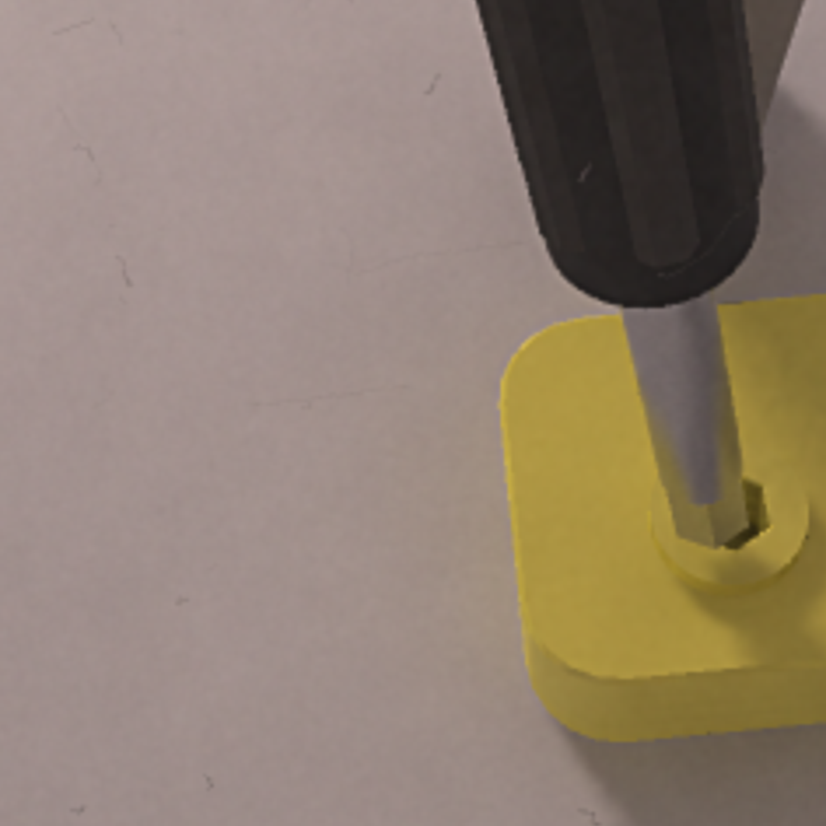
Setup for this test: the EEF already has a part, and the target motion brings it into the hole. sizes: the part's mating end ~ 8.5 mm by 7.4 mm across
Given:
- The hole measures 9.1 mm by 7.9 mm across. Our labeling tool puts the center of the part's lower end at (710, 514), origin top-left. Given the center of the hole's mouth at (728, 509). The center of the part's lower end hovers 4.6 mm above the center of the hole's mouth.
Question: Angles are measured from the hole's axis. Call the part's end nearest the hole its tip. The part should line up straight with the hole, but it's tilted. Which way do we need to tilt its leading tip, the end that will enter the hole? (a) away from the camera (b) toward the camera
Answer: a
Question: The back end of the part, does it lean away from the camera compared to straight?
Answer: Yes
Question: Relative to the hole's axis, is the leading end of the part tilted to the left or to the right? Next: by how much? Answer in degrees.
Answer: right, 8 deg
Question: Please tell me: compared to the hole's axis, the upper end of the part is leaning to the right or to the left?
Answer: left
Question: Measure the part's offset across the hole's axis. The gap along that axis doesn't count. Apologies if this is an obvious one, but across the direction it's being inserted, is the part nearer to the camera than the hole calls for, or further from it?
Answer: nearer
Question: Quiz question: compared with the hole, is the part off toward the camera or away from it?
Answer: Toward it
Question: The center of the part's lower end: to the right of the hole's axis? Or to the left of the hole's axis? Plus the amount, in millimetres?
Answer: left, 1.8 mm
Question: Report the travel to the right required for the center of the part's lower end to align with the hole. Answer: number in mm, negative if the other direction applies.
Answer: 1.8
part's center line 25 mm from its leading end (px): (684, 387)
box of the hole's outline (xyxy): [689, 471, 769, 548]
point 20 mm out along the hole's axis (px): (738, 424)
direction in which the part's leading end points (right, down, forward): [0.19, 0.64, 0.75]
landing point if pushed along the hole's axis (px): (708, 532)
